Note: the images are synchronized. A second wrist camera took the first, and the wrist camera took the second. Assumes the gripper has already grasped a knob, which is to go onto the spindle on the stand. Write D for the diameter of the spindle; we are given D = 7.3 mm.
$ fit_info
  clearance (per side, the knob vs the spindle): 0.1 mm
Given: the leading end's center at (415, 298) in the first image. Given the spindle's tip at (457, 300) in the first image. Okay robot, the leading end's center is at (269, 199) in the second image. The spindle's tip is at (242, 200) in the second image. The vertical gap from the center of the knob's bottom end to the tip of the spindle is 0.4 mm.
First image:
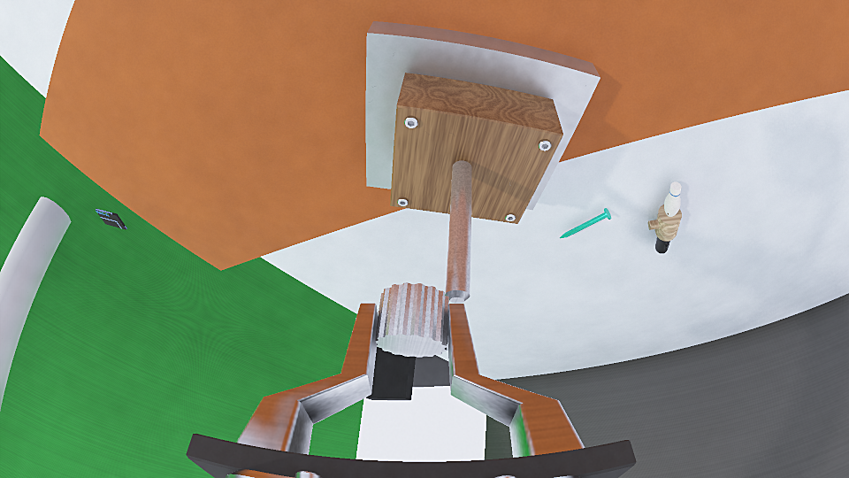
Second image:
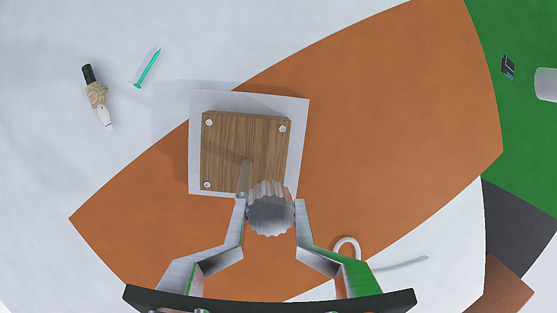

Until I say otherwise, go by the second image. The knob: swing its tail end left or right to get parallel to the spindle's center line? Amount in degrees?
right, 1°
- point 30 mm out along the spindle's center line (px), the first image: (451, 404)
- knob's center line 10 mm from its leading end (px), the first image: (412, 331)
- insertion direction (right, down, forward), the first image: [0.09, -0.83, 0.56]
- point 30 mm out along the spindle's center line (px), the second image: (238, 239)
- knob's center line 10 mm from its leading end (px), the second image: (270, 210)
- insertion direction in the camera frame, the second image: [-0.09, -0.27, 0.96]
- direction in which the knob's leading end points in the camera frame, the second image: [-0.07, -0.29, 0.95]
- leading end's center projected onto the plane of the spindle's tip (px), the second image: (269, 199)
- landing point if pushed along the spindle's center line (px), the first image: (415, 297)
